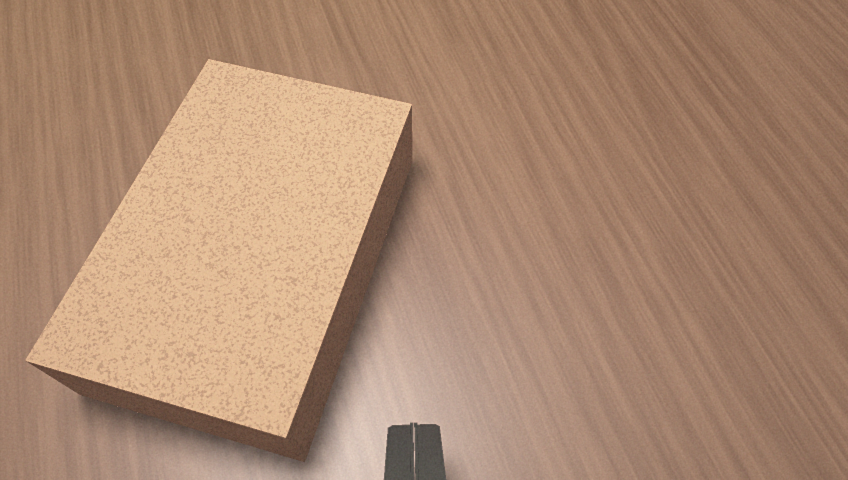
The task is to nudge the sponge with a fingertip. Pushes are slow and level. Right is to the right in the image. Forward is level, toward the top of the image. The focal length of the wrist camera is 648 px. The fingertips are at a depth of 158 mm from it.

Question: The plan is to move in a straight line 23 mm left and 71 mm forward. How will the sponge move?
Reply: It slides, and turns counterclockwise by about 15° (seen from above).
